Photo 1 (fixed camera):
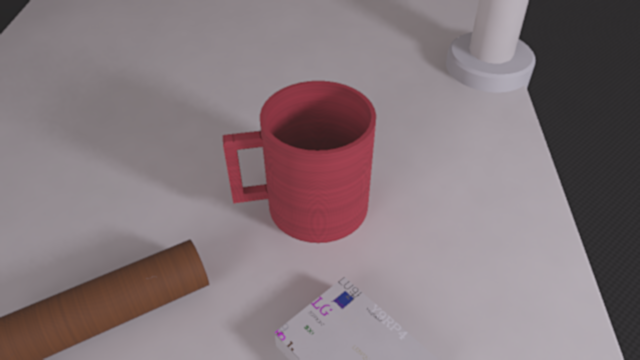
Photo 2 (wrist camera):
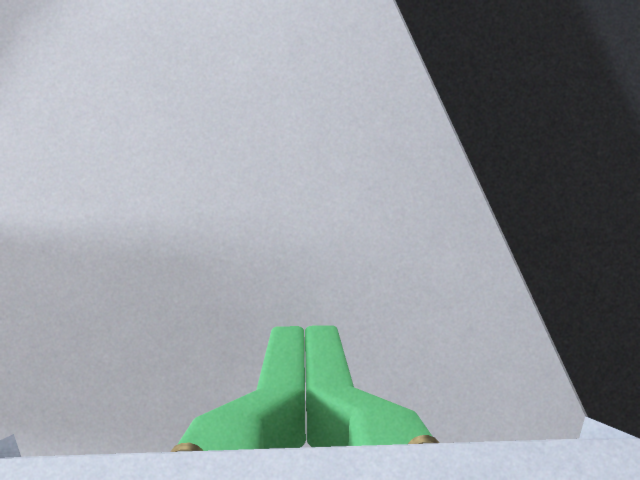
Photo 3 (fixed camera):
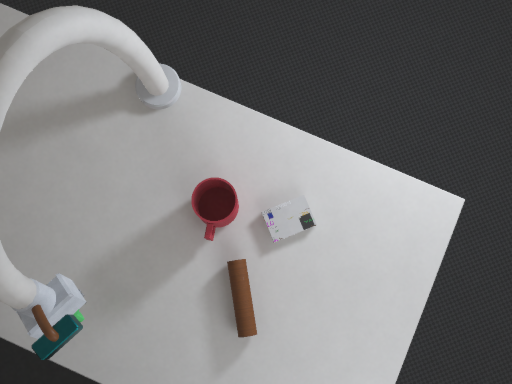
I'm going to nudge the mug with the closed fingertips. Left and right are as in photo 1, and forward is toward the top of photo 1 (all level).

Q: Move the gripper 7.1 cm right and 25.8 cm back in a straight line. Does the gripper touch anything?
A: No
